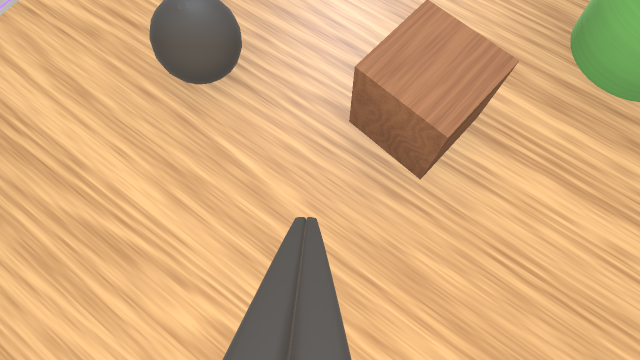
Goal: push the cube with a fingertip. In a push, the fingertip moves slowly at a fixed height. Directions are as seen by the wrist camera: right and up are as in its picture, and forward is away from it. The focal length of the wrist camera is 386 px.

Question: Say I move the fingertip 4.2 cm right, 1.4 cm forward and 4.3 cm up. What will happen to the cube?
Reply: It slides along with almost no turn.

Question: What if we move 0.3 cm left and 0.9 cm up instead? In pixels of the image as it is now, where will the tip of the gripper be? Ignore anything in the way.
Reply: (297, 197)

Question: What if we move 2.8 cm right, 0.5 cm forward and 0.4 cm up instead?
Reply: (375, 210)

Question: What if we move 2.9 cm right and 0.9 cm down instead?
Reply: (380, 243)
